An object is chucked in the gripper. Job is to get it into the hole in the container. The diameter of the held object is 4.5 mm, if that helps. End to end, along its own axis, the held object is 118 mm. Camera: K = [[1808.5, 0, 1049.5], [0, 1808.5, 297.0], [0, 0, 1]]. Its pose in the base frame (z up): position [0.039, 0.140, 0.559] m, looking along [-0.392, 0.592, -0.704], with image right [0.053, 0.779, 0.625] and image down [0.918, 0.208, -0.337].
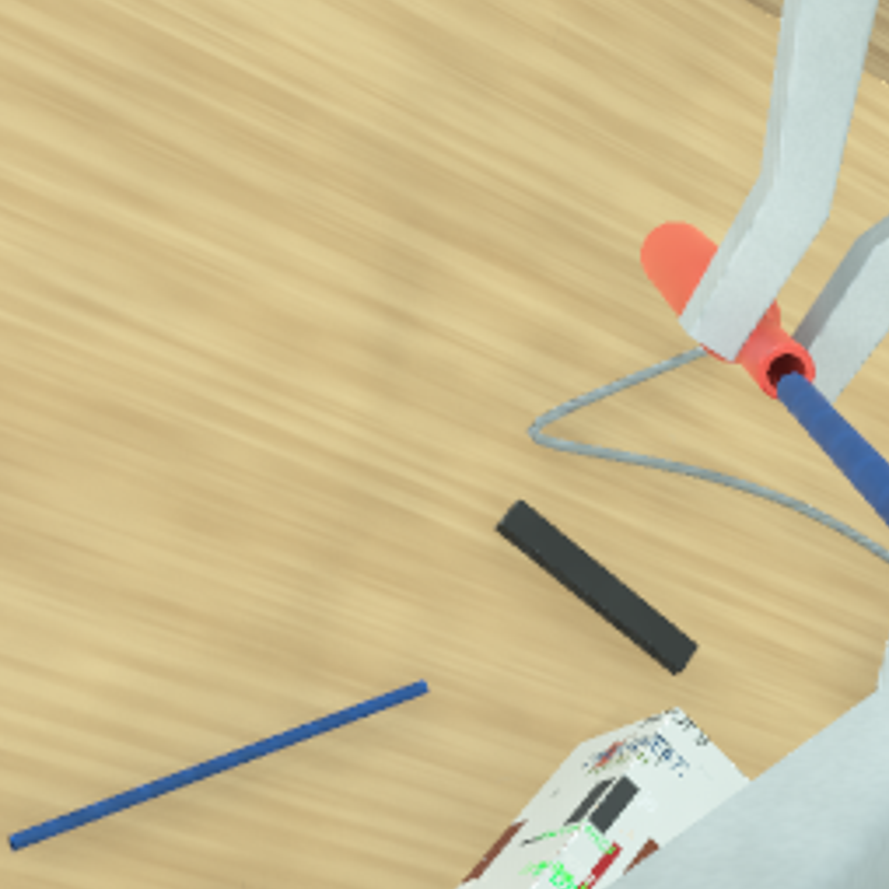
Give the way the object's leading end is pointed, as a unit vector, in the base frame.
[-0.52, 0.28, -0.81]
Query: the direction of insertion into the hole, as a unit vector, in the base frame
[-0.52, 0.28, -0.81]
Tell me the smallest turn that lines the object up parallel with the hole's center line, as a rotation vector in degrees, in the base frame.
[0, 0, 0]
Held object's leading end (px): (793, 389)
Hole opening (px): (786, 373)
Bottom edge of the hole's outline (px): (787, 392)
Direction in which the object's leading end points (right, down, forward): [-0.31, -0.15, 0.94]
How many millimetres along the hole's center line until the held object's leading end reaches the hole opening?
Can't tell exactly when looking along the axis: about 6 to 33 mm. A side view would help.
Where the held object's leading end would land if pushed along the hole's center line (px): (778, 373)
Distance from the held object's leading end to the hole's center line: 1.2 mm
